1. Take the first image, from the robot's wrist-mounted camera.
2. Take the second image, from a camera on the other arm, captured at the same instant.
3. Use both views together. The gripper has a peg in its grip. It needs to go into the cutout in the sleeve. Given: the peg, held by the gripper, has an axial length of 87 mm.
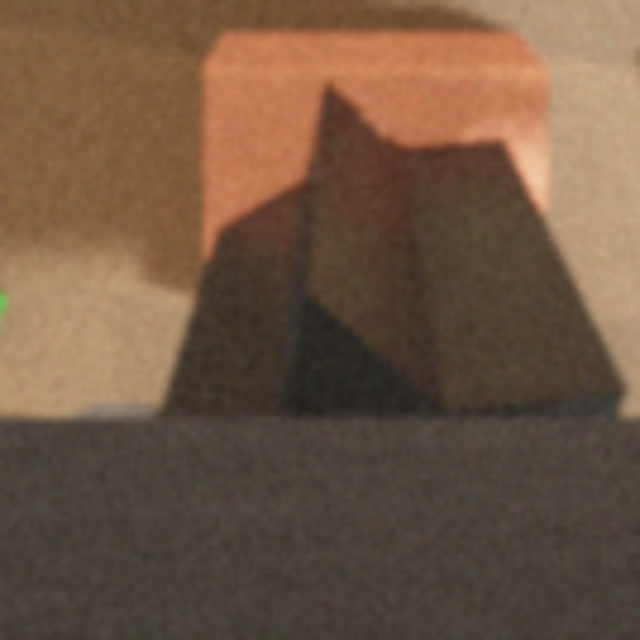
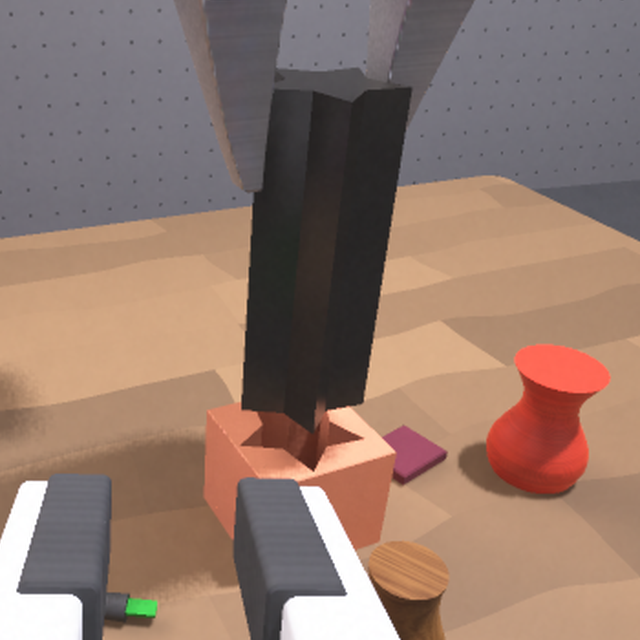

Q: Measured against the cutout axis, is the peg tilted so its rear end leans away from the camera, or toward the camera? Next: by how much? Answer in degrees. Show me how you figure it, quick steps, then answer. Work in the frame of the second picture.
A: Tip at [298, 395]
50 mm back along its center line: [314, 233]
If it were straight, that would be at [314, 233]
The difference has a component of 0.1 px away from the camera
At about 1.54 px/mm, that's 0.1 / 1.54 = 0.1 mm
Its rear end leans asin(0.1 / 50) = 0° that way
=> 0°
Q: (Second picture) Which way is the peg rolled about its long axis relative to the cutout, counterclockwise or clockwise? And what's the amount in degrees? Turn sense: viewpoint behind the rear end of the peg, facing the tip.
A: 0°
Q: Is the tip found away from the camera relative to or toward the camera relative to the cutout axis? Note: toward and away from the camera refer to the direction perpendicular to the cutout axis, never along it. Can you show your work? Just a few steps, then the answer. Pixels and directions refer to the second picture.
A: The second picture: tip at [298, 395], cutout at [298, 429]
The first picture: tip at [376, 235], cutout at [375, 229]
Let g be the gap along the axis, d the offset away from the second picture's camera, and s the offset to the right in the second picture
s ≈ -1.2 mm
In the second picture it looks 9.7 mm out along the axis: 0.8 g + 0.6 d = 9.7
In the first picture it looks 0.7 mm out along the axis: 0.23 g - 0.77 d + 0.59 s = 0.7
Solving: g = 11.0 mm, d = 1.5 mm
=> away
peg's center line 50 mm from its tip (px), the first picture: [384, 371]
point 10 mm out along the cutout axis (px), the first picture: [376, 249]
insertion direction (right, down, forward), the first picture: [0.00, -0.23, 0.97]
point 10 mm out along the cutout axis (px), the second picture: [301, 401]
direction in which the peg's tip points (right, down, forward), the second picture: [-0.02, 0.85, 0.53]
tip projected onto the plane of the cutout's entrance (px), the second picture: [295, 426]
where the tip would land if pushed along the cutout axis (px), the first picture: [374, 214]
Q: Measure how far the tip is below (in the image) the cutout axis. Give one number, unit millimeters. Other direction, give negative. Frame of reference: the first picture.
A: -1.9
